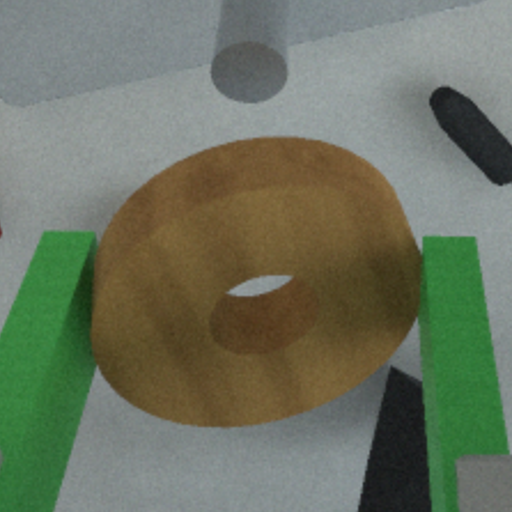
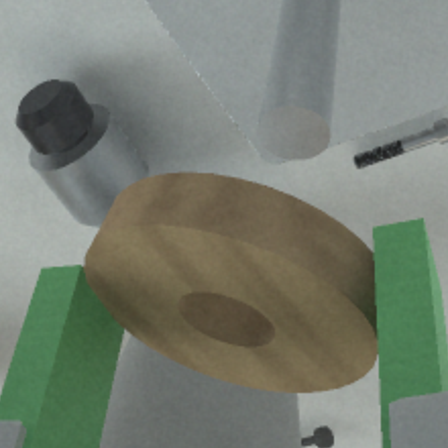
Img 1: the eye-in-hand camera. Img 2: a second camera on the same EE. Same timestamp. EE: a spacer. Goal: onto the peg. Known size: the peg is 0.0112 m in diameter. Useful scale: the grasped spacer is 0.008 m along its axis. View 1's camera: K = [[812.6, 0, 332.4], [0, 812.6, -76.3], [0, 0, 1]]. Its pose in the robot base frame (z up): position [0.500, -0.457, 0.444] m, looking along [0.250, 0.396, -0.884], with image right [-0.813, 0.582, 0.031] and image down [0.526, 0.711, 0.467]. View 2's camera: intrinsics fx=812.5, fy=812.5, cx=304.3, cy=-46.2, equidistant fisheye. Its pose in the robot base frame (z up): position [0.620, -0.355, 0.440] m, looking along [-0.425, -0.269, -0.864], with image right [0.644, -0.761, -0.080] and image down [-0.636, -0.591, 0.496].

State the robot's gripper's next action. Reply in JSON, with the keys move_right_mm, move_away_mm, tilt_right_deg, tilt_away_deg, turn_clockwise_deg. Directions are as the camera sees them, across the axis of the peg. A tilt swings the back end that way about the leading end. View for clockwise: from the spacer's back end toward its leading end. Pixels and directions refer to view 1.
{"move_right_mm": -2.7, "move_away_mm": -3.9, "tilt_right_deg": -11, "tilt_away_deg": 3, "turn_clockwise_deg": 0}

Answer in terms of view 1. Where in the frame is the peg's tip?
(249, 73)

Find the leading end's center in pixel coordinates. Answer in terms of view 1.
(255, 258)

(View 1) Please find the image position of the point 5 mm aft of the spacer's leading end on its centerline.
(261, 294)

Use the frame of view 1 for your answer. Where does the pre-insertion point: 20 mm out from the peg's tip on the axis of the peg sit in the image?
(239, 175)

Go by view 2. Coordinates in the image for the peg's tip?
(293, 134)

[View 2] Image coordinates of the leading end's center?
(245, 268)

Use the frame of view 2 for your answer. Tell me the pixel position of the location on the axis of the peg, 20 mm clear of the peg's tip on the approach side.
(280, 234)

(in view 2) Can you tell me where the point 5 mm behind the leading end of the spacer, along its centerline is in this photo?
(233, 301)

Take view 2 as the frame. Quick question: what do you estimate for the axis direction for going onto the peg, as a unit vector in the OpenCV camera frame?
[0.08, -0.50, 0.86]

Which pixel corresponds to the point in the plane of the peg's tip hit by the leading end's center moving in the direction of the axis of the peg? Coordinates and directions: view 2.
(272, 115)

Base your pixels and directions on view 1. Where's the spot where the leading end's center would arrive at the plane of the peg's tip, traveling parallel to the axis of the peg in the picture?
(265, 95)

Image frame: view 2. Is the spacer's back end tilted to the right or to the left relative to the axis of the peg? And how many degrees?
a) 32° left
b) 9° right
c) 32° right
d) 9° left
d

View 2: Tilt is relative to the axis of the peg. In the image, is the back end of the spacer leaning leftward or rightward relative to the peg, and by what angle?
Leftward, 9°

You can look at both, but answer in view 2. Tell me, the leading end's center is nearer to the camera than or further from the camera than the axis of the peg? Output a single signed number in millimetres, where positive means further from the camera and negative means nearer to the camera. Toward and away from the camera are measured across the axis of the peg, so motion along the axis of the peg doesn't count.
-3

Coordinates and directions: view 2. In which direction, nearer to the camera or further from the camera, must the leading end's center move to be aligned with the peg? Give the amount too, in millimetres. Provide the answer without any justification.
Further, 3 mm
